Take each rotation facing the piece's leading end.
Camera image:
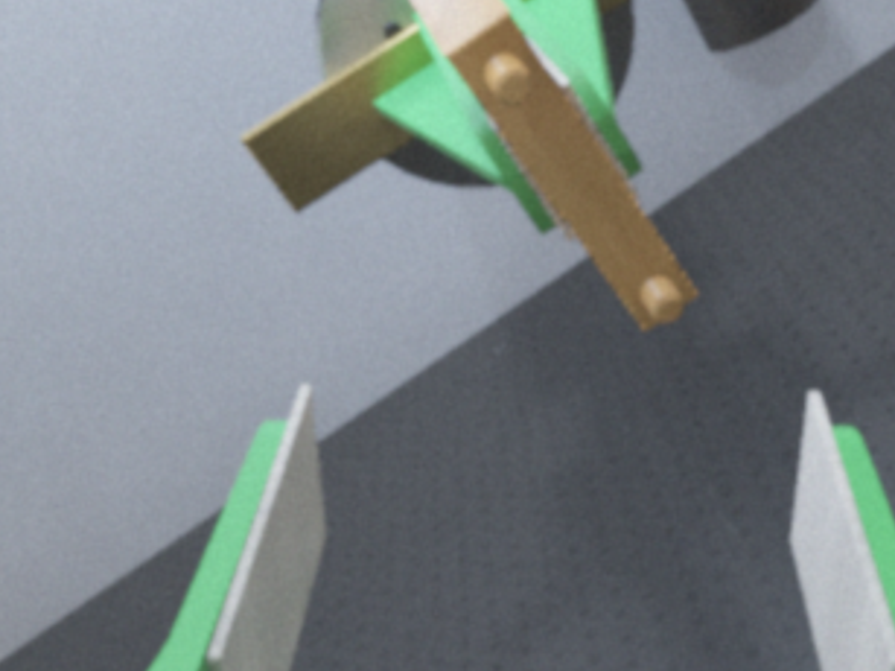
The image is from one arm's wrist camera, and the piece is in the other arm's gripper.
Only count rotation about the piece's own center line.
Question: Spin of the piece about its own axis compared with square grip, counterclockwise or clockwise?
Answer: counterclockwise
